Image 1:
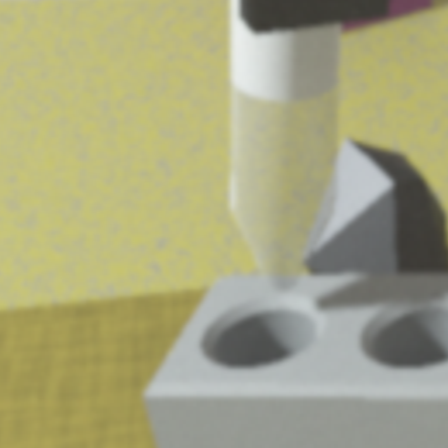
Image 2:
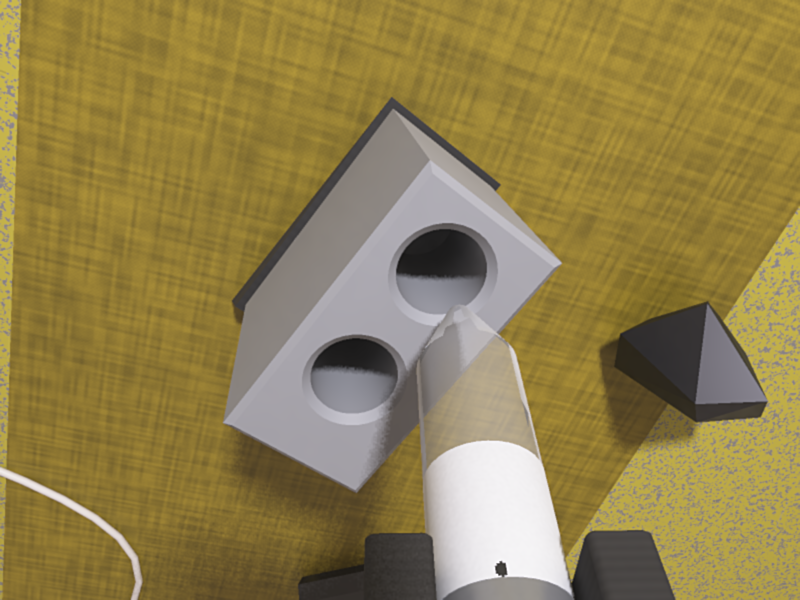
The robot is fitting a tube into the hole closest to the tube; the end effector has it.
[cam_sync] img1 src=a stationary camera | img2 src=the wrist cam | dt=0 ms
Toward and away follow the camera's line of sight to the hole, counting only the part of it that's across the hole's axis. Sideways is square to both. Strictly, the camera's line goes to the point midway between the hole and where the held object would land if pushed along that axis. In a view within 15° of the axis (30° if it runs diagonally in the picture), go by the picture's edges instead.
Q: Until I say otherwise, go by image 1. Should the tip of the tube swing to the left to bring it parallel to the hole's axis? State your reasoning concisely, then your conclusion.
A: Tip at (281, 284)
50 mm back along its center line: (286, 57)
If it were straight, that would be at (228, 59)
The difference has a component of 56.7 px to the right
At about 5.35 px/mm, that's 56.7 / 5.35 = 10.6 mm
Its rear end leans asin(10.6 / 50) = 12° that way, so its tip points to the left
Final answer: no

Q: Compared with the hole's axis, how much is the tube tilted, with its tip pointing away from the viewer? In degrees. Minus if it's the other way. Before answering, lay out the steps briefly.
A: If it were straight, the tube would be seen about 60° from end-on
It's seen about 57° from end-on
Its rear end leans 60 - 57 = 3° toward the viewer, so its tip points away from the viewer
Final answer: +3

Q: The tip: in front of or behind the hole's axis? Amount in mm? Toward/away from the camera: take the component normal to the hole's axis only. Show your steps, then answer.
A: Image 1: tip at (281, 284), hole at (263, 330)
Image 2: tip at (458, 313), hole at (443, 276)
Let g be the gap along the axis, d the offset away from image 1's camera, and s the offset to the right in image 1
s ≈ 5.6 mm
In image 1 it looks 7.7 mm out along the axis: 0.85 g + 0.52 d = 7.7
In image 2 it looks -0.5 mm across the axis (right is positive): 0.8 d - 0.6 s = -0.5
Solving: g = 6.9 mm, d = 3.6 mm
Final answer: 3.6 mm behind
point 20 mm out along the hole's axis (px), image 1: (242, 243)
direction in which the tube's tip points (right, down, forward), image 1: [-0.06, 0.93, 0.37]
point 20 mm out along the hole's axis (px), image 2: (461, 315)
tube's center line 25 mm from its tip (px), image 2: (470, 393)
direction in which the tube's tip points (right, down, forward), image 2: [-0.02, -0.59, 0.81]
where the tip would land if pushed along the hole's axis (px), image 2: (452, 300)
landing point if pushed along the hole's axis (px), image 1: (288, 314)
